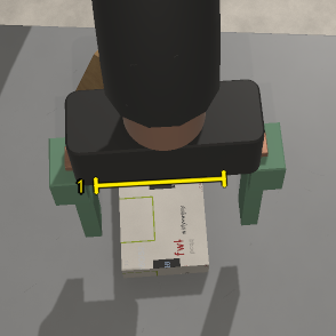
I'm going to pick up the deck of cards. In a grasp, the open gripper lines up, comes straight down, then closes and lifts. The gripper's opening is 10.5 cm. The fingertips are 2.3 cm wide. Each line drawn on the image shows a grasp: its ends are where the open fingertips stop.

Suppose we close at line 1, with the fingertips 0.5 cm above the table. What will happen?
It's held firmly, and lifts cleanly.
